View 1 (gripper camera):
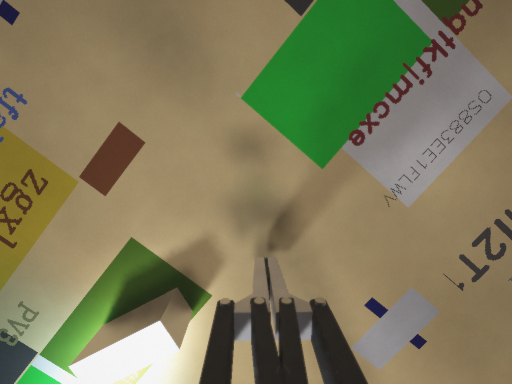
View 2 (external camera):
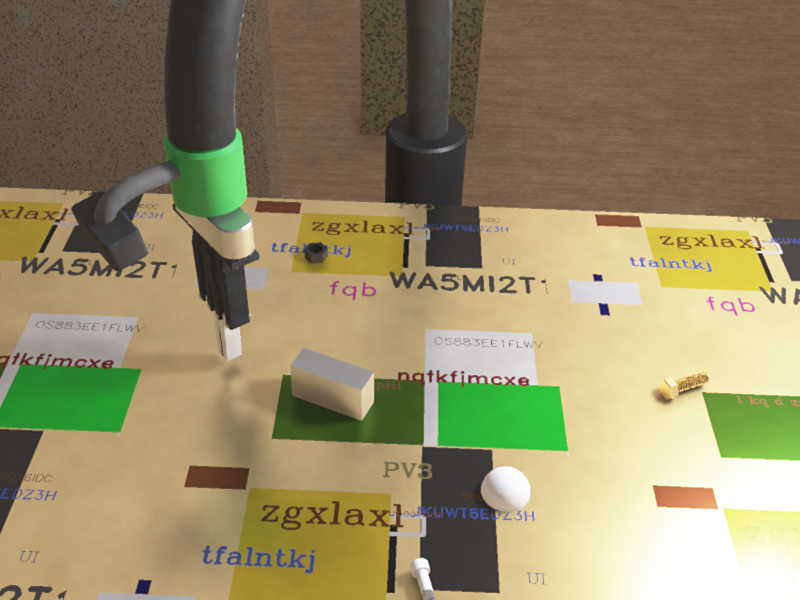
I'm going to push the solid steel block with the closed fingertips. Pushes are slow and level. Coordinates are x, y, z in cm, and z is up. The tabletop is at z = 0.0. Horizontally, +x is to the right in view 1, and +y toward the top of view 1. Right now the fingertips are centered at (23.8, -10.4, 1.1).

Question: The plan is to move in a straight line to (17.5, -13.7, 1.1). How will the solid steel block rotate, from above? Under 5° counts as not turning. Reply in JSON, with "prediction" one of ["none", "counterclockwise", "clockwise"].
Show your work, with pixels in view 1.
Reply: The push goes from (265, 267) to (171, 314).
In view 1, it goes mostly left.
The center of mass is at (137, 336). Projected to the push's height, it's at (141, 330).
The push's line passes through the center of mass.
Pushing left, through the center of mass, slides it with almost no turn.
Answer: {"prediction": "none"}

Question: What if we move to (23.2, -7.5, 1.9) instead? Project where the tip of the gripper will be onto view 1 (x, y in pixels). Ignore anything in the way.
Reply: (256, 227)
